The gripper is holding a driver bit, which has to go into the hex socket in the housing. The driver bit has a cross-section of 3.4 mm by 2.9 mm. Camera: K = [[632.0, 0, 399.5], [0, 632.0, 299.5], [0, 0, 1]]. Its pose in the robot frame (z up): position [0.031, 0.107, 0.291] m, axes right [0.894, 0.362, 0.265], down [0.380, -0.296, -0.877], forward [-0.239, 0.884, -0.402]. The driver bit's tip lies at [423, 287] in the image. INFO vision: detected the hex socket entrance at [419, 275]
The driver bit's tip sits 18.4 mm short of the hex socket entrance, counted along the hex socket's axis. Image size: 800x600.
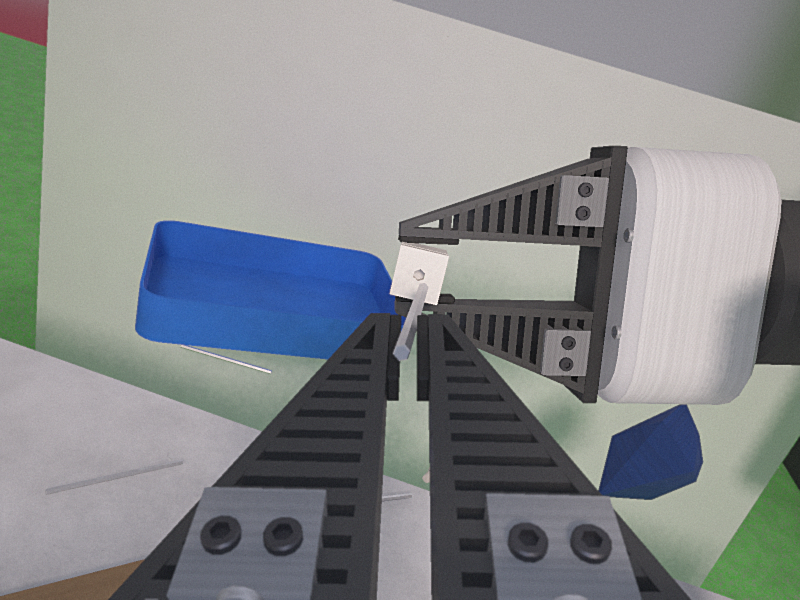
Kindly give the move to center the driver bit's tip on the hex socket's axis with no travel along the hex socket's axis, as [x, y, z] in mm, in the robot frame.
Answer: [-1.6, -0.2, 1.0]
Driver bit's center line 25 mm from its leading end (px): [418, 302]

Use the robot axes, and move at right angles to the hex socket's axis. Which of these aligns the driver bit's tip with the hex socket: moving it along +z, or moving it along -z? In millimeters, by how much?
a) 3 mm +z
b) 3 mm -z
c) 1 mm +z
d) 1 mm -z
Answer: c

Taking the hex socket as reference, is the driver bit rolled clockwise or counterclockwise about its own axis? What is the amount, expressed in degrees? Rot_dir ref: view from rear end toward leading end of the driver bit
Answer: 6.4 degrees clockwise

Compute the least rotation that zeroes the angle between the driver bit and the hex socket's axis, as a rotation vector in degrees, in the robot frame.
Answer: [-1, 0, 3]
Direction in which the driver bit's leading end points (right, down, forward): [0.09, -0.18, 0.98]

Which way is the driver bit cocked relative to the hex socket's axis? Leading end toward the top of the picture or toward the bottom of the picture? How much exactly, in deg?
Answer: 0.4 degrees up

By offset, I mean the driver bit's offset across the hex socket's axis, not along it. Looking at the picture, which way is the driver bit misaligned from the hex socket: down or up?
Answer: Down

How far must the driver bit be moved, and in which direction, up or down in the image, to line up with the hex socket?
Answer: 1 mm up
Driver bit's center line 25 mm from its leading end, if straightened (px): [423, 301]

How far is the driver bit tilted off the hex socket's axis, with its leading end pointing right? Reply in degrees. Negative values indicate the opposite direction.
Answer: 3.3

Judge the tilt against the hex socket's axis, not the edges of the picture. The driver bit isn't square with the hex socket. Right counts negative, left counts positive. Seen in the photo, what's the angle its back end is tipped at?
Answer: 3.3°
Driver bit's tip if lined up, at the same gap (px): [419, 283]
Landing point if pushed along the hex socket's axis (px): [422, 279]

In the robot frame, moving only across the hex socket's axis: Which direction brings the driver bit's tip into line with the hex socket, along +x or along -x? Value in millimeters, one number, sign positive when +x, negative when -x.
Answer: -2

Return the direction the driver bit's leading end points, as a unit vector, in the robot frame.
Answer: [-0.22, 0.95, -0.22]
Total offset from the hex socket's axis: 2 mm
